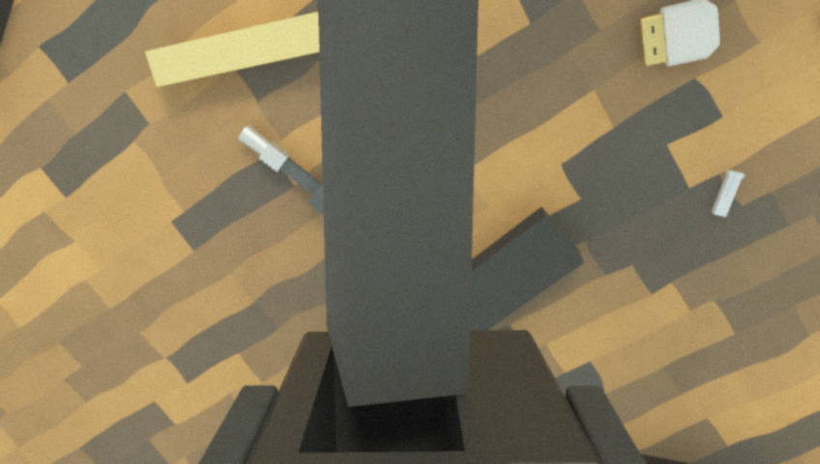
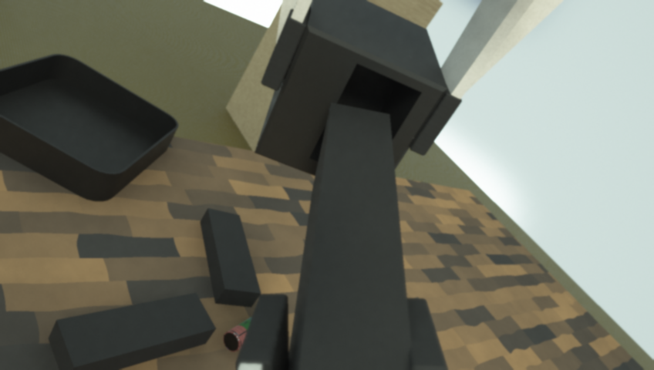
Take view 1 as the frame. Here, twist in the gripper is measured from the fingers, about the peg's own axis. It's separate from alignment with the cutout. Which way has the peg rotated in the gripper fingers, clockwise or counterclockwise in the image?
Clockwise
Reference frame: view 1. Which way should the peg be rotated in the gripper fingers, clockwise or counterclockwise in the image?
Counterclockwise
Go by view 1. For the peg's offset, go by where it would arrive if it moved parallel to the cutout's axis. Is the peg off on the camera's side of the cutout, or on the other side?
the other side
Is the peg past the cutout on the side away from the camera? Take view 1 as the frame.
Yes
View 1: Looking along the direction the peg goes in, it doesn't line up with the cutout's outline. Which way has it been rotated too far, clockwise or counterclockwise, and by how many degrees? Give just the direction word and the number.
counterclockwise 13
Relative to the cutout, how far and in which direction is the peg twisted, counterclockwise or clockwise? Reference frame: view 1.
It's twisted 13° counterclockwise.
